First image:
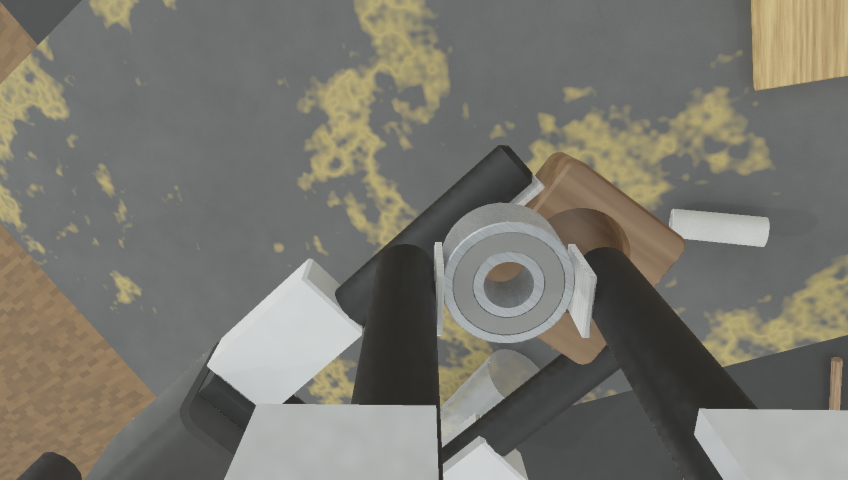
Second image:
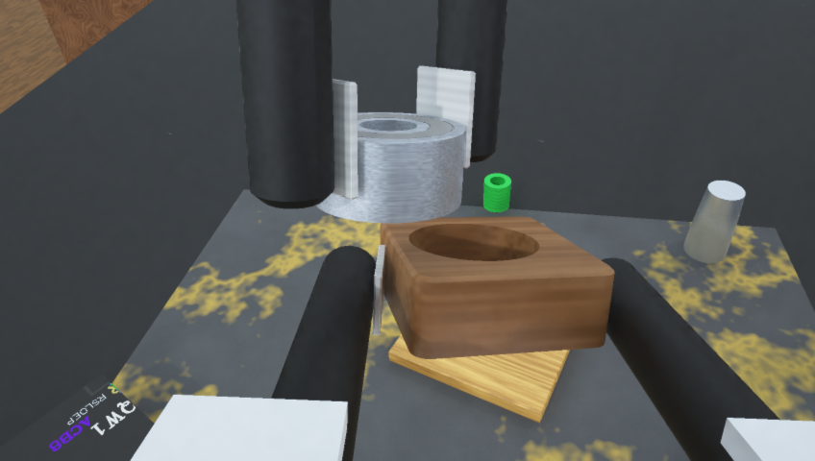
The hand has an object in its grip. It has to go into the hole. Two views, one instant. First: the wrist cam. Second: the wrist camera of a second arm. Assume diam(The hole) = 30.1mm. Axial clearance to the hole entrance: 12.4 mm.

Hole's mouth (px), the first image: (576, 261)
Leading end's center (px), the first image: (500, 260)
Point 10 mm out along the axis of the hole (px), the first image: (589, 274)
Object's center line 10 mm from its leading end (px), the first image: (506, 276)
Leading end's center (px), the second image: (387, 197)
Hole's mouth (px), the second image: (473, 240)
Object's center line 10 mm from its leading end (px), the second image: (388, 149)
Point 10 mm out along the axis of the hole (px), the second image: (476, 198)
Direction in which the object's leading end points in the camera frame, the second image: [-0.03, 0.94, 0.35]
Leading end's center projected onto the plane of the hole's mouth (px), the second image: (386, 255)
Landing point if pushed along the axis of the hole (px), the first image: (491, 245)
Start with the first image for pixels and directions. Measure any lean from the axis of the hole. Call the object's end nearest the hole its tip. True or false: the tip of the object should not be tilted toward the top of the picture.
True
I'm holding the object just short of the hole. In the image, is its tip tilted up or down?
Up
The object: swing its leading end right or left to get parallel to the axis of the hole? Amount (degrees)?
Left, 4.4°
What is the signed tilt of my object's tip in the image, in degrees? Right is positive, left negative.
4.4°
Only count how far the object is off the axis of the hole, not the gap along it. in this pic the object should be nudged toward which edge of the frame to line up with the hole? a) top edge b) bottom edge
b
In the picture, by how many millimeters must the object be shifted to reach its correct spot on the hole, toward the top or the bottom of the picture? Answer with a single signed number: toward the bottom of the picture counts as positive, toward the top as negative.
+5.2 mm
